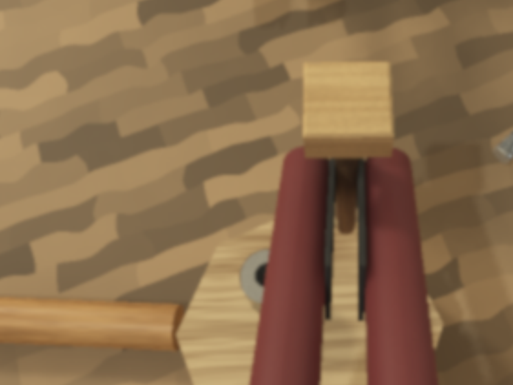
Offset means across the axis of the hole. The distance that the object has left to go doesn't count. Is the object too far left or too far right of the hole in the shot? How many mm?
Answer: Right, 20.0 mm
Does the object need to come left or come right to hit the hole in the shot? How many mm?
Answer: Left, 20.0 mm
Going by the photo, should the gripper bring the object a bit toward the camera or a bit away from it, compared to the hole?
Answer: A bit toward the camera, 6.3 mm.
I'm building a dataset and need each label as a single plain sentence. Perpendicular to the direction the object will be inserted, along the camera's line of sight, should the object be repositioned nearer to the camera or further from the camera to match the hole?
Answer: It should be repositioned nearer to the camera.
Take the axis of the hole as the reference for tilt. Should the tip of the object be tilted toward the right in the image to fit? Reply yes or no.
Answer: yes
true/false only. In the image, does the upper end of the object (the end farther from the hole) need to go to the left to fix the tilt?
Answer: true
